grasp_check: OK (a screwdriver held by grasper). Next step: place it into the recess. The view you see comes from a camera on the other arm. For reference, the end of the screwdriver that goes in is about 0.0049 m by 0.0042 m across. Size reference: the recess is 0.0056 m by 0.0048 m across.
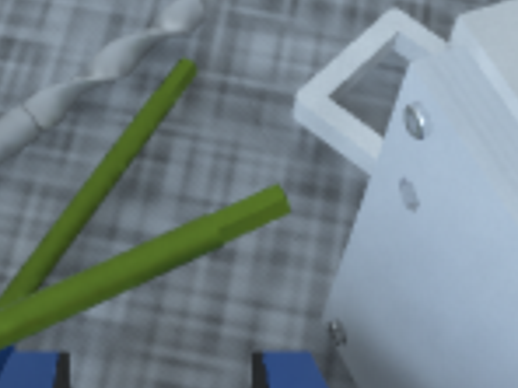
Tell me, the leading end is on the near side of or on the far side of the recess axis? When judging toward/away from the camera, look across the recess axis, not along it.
Near side
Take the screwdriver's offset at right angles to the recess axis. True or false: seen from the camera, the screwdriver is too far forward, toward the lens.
True
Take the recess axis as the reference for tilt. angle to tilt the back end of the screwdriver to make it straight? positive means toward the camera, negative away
+10°
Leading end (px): (284, 197)
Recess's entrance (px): (408, 195)
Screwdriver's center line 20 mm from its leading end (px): (145, 262)
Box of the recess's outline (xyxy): [398, 177, 418, 213]
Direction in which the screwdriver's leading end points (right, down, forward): [0.90, -0.42, 0.07]
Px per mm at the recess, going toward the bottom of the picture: 7.2
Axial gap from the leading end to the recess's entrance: 19.0 mm
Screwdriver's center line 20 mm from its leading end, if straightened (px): (143, 248)
